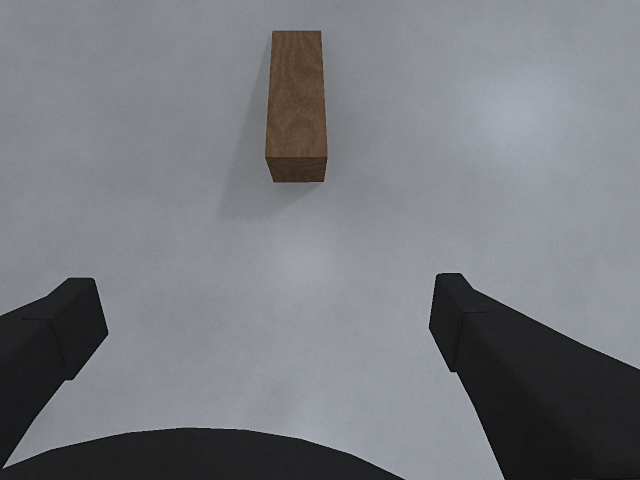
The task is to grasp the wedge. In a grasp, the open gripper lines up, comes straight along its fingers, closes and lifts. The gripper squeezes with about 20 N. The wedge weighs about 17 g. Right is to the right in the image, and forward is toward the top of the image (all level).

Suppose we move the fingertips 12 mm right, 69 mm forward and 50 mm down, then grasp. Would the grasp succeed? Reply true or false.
true

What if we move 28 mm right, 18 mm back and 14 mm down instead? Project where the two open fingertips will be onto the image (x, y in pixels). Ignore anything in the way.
(226, 365) and (513, 360)

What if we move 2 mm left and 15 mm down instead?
(124, 303) and (407, 299)

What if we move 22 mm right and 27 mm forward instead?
(196, 202) and (509, 200)
